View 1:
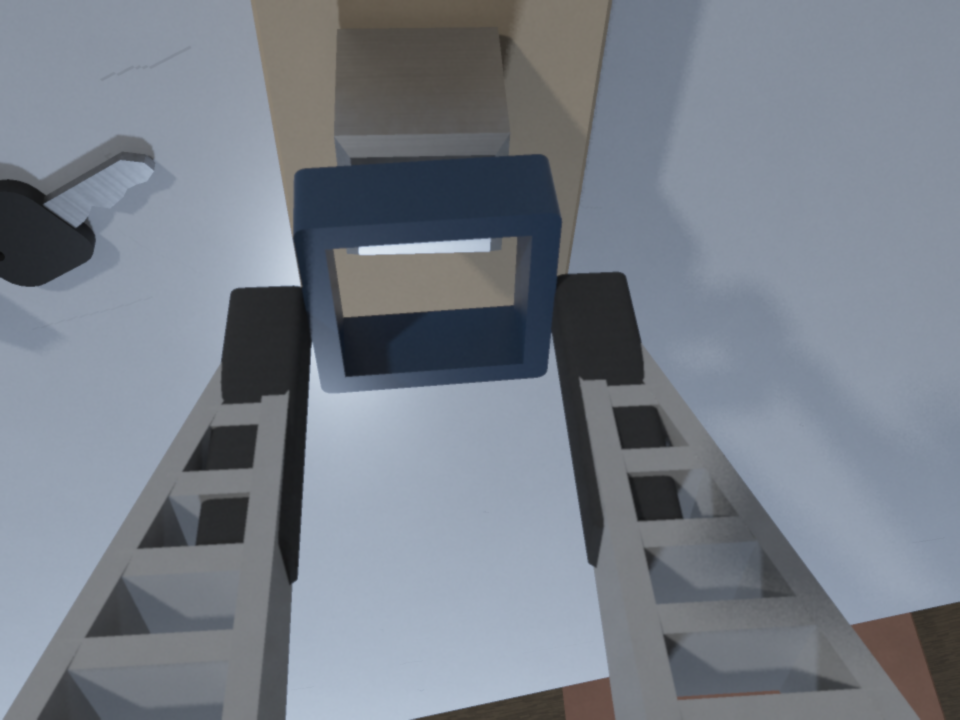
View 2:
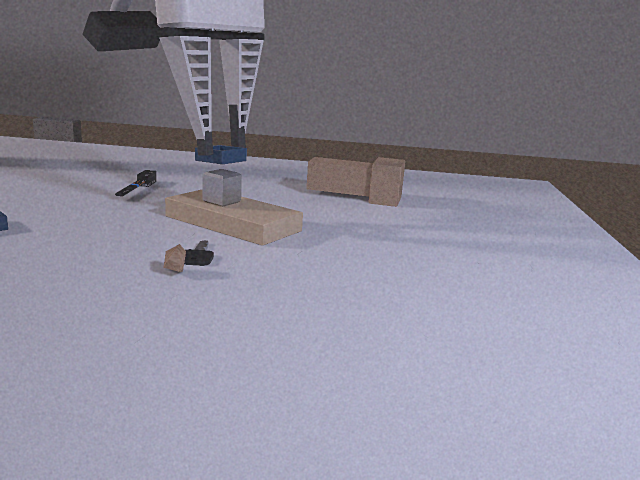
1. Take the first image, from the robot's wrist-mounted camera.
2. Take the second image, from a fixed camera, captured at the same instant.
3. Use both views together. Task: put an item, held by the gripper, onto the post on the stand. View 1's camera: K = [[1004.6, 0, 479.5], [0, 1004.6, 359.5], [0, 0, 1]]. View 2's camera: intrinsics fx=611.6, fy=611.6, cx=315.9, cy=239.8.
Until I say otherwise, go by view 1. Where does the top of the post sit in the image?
x=424, y=207
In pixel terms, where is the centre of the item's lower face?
x=426, y=250
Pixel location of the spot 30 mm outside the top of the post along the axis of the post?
x=431, y=385
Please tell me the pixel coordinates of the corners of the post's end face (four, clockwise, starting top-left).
x=350, y=157, x=495, y=154, x=489, y=251, x=359, y=254
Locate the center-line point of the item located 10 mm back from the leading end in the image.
x=431, y=306
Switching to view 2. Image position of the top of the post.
x=222, y=172
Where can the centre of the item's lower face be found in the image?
x=221, y=160
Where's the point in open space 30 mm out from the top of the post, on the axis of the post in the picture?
x=222, y=136
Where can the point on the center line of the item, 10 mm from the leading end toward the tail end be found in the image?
x=221, y=148
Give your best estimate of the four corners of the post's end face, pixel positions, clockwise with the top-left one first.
x=205, y=171, x=221, y=168, x=238, y=172, x=222, y=175
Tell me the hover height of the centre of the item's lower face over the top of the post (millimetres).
9.4
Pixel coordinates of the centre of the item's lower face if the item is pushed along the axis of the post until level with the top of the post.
x=220, y=171
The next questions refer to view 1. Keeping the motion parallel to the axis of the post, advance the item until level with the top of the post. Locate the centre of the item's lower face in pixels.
x=424, y=199
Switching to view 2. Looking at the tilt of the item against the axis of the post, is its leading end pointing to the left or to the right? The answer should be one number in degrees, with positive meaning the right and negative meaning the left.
1
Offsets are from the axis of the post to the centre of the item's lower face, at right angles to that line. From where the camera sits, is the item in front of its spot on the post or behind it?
behind
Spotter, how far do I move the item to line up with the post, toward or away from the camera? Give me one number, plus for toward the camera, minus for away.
+1.0 mm
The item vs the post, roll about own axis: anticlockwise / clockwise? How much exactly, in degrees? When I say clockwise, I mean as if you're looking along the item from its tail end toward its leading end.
1° anticlockwise
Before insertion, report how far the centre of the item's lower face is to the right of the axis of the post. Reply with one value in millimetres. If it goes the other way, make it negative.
-1.1
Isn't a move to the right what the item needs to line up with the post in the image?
Yes
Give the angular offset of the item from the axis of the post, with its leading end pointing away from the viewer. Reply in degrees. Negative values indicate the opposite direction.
-4
